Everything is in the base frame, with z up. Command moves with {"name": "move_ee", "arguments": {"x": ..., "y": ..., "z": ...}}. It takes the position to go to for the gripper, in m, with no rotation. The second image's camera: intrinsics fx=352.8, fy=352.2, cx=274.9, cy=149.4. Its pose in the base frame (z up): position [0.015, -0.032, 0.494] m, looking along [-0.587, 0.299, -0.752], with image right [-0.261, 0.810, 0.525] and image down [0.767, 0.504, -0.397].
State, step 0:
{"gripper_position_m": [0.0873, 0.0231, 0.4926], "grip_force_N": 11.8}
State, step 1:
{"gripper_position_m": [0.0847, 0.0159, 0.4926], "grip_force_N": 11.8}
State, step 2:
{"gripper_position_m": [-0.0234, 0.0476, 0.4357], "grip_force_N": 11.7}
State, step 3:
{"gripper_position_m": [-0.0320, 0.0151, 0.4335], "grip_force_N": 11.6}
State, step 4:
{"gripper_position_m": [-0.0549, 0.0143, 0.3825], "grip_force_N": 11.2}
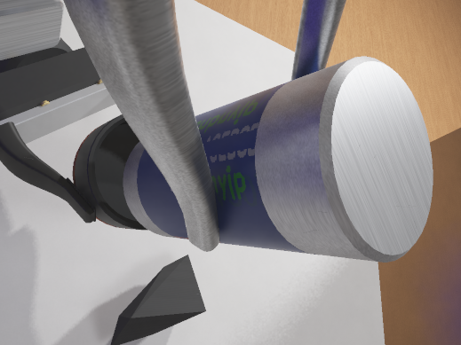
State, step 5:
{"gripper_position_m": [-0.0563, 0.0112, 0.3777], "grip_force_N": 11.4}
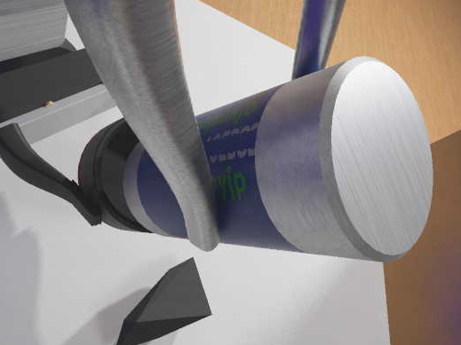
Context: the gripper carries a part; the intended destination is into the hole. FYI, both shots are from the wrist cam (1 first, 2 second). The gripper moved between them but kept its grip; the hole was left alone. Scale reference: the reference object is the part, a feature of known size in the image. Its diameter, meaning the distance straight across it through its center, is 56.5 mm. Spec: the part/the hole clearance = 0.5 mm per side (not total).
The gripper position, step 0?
[0.0873, 0.0231, 0.4926]
